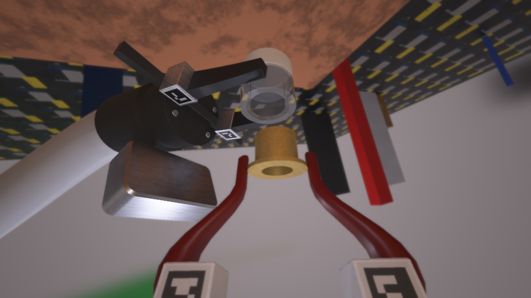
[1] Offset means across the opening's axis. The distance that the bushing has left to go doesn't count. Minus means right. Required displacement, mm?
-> 4 mm
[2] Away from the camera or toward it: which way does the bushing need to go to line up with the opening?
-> away
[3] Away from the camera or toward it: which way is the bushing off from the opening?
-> toward
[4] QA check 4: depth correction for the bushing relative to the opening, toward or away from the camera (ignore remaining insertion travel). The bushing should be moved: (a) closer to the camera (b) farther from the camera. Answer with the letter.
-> b
